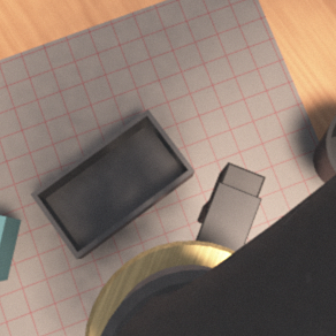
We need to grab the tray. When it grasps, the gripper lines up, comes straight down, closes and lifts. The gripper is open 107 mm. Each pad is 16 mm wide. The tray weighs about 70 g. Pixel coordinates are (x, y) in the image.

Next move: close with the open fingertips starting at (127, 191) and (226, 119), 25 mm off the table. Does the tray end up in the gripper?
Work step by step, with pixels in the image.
Way in: clear.
The fingers overlap it by 15 mm from their tips.
Width at the pads: 3 mm
Once gripped, the pads press on it head-on.
Weight: about 70 g
Center of mass: (115, 185), 60 mm horizontally from the middle of where it's gripped
The pads can hold that.
Answer: Yes.
